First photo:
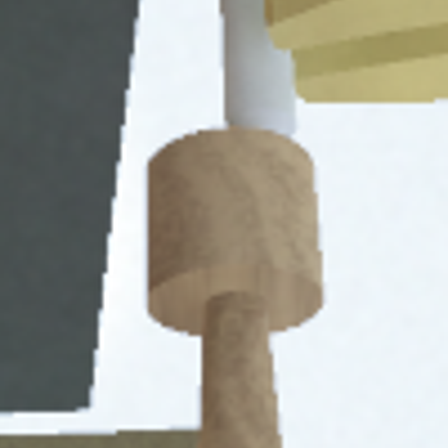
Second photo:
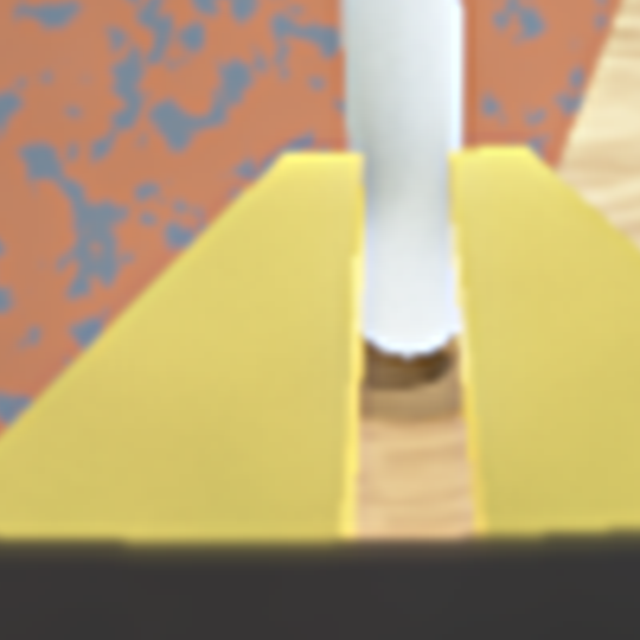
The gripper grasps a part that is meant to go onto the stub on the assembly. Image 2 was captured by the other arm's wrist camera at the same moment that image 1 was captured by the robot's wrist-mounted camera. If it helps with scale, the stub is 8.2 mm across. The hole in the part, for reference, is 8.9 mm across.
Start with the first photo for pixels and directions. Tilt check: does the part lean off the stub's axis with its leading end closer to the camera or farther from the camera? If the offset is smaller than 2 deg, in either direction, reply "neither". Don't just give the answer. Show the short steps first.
Leading end at (229, 170)
30 mm back along its center line: (239, 428)
If it were straight, that would be at (239, 428)
The difference has a component of 0.0 px farther from the camera
At about 3.08 px/mm, that's 0.0 / 3.08 = 0.0 mm
Its rear end leans asin(0.0 / 30) = 0° that way
Answer: neither
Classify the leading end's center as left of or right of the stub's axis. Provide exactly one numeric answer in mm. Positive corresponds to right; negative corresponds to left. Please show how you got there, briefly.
Leading end at (229, 170), stub at (262, 141)
Gap along the axis ≈ 3.9 mm
Pushed straight on, it lands at (228, 141)
Its miss has a component of 33.4 px left
Scale that way ≈ 8.83 px/mm
Offset = 33.4 / 8.83 = 3.8 mm
Answer: -3.8
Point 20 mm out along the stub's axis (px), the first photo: (270, 302)
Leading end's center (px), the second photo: (395, 364)
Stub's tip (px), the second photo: (409, 339)
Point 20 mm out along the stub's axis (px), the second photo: (414, 559)
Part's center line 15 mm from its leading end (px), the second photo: (399, 524)
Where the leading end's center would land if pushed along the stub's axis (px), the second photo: (394, 319)
